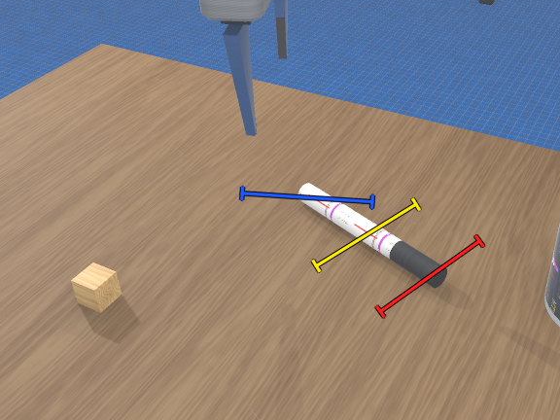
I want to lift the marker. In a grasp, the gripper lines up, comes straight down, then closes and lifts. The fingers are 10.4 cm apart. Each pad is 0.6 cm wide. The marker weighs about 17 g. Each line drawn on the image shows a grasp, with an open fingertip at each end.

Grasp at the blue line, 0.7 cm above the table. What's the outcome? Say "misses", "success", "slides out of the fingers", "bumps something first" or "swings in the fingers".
slides out of the fingers
